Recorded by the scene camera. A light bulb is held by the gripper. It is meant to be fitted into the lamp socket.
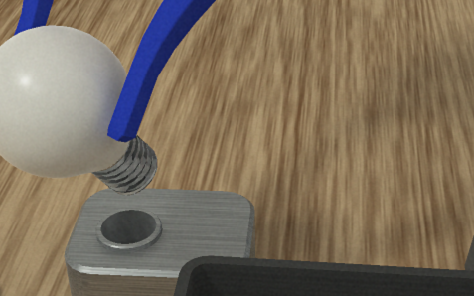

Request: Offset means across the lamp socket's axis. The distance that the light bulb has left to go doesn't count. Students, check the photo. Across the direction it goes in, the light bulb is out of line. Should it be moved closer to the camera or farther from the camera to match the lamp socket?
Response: Farther
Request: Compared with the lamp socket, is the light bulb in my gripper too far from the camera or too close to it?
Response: It's too close to the camera.
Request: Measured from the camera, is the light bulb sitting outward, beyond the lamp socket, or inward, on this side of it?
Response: Inward
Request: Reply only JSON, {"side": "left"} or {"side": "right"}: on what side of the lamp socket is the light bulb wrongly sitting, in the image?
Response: {"side": "right"}
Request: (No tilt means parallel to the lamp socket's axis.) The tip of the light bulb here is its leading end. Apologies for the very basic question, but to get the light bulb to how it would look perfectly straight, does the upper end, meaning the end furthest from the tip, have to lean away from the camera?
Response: Yes
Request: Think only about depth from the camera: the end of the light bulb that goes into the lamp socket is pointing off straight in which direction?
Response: Away from the camera
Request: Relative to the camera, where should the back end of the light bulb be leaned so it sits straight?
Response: Away from the camera
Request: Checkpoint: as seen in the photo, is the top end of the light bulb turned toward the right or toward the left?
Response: left
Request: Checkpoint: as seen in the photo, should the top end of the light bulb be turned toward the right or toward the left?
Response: right
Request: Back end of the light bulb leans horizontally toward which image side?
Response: Left
